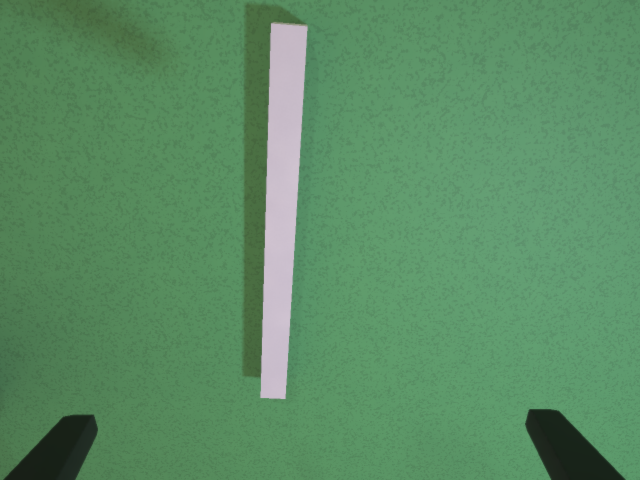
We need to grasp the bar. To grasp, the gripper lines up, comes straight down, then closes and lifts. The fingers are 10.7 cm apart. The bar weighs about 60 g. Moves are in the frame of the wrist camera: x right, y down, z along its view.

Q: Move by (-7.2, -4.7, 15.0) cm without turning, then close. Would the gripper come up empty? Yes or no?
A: Yes

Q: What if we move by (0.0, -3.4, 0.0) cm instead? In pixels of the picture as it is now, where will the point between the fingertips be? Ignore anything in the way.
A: (313, 283)

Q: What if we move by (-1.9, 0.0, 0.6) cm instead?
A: (242, 411)

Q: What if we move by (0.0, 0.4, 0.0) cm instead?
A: (313, 434)

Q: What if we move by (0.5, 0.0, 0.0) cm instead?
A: (334, 419)

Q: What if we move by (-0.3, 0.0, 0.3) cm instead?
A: (302, 415)

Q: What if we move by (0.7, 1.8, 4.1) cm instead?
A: (336, 428)
